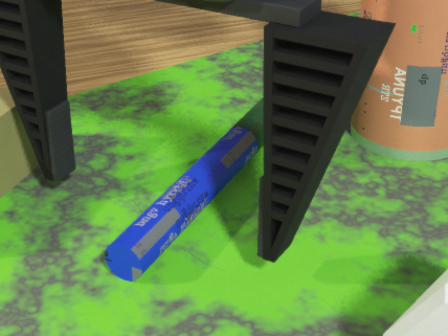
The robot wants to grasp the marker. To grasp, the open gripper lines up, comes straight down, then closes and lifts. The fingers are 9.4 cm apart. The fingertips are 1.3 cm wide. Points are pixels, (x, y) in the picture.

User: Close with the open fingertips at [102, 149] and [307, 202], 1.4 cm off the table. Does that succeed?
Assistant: No
